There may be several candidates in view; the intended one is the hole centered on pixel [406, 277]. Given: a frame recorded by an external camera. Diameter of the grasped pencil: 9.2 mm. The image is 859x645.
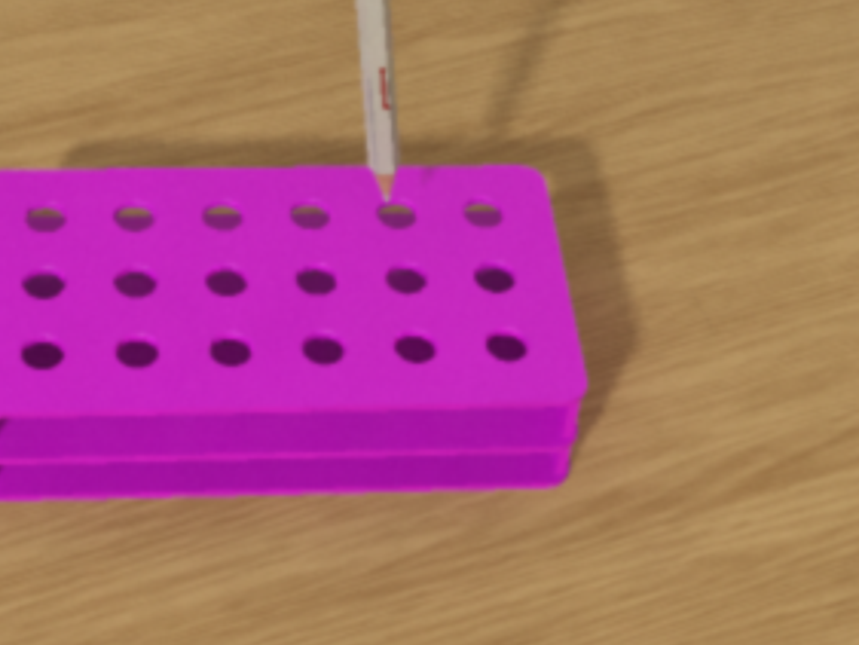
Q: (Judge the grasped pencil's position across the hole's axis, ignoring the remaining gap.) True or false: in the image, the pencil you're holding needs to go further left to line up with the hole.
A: False
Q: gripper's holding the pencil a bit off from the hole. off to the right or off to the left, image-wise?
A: to the left
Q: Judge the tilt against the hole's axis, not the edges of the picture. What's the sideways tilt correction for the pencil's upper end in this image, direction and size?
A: Right, 8°
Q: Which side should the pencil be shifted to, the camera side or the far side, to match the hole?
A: The camera side, 10 mm.
